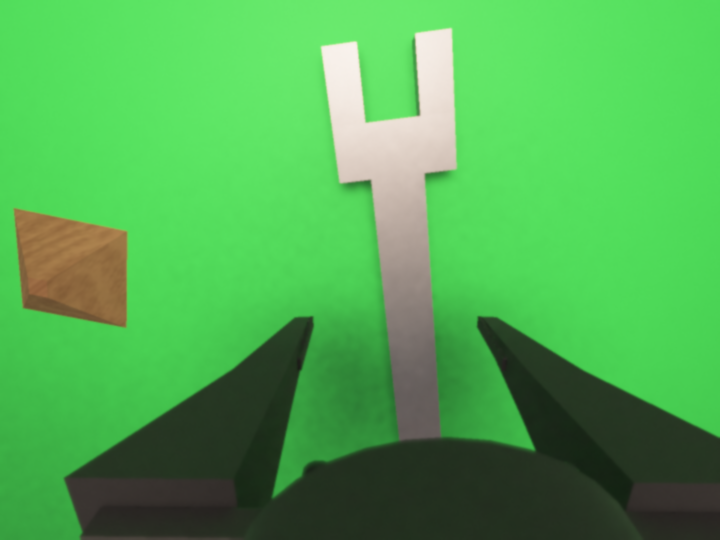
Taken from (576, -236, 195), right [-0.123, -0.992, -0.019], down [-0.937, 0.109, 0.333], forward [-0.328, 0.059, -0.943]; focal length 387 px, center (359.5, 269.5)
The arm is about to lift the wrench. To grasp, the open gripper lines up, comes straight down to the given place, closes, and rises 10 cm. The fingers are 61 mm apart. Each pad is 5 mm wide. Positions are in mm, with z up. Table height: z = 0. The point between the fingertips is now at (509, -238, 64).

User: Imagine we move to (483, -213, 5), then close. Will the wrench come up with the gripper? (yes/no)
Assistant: no

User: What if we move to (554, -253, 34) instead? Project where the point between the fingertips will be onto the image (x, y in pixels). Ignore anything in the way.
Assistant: (416, 183)

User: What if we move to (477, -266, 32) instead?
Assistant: (455, 344)
